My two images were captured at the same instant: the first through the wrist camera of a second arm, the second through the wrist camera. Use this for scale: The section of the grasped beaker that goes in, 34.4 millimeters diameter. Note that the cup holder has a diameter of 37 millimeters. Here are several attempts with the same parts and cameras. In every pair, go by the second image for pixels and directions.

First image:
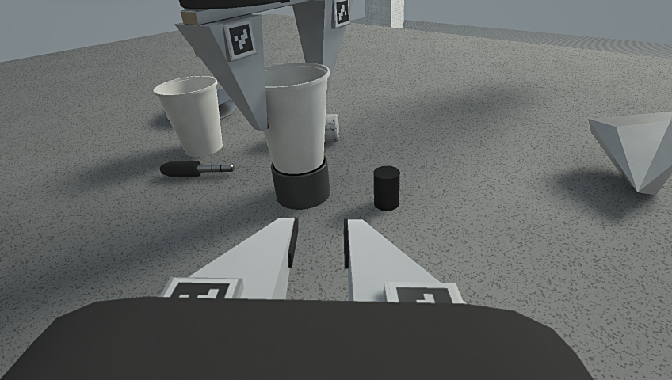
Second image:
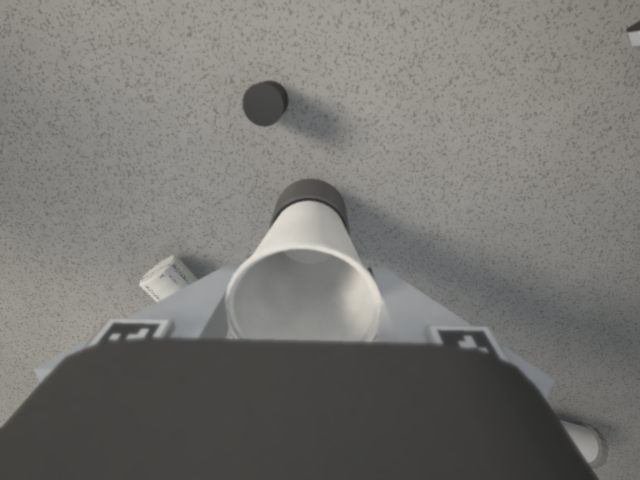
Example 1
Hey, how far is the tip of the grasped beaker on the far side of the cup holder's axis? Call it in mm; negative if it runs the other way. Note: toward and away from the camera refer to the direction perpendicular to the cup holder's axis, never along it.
0.0
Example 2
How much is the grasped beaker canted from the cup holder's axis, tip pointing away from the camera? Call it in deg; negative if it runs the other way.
0
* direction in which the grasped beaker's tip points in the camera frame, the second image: [0.01, -0.46, 0.89]

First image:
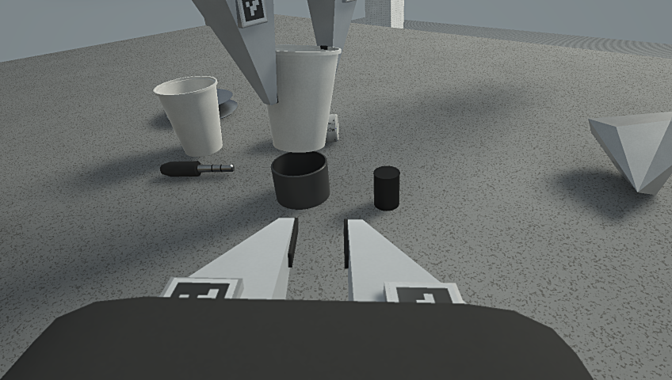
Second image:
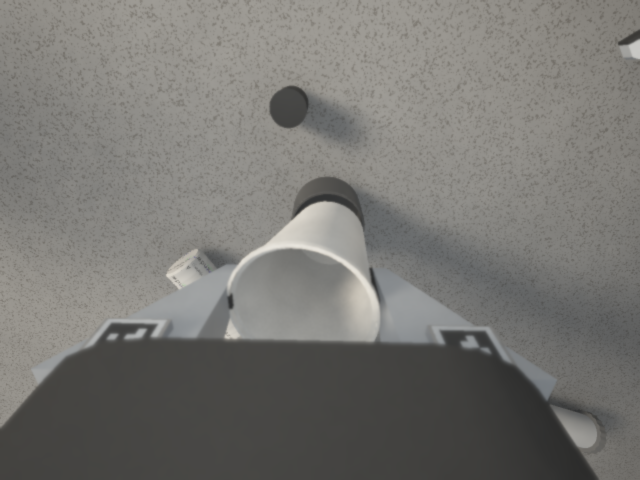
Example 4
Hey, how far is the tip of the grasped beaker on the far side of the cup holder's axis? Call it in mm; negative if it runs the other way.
-2.7
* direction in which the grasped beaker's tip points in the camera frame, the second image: [0.17, -0.45, 0.88]

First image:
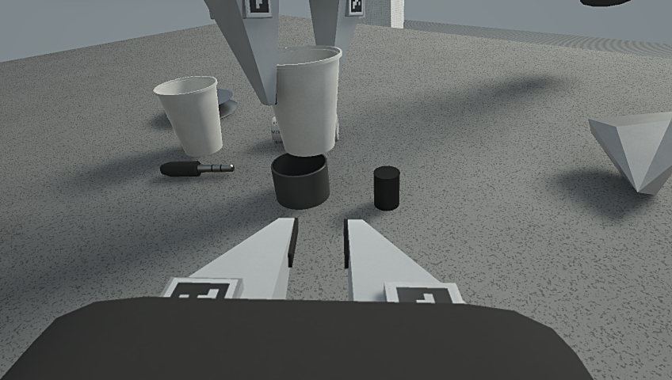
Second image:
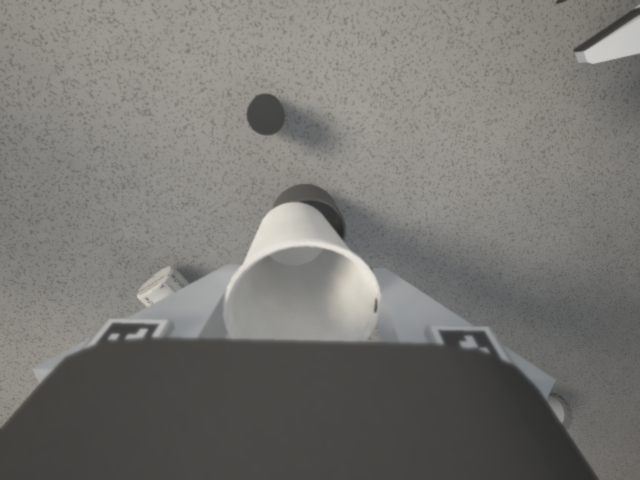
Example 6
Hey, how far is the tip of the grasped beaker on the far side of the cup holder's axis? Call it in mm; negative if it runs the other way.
-5.7
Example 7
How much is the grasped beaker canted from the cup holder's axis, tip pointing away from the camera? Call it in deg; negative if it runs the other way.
-1
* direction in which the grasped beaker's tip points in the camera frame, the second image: [-0.12, -0.43, 0.89]
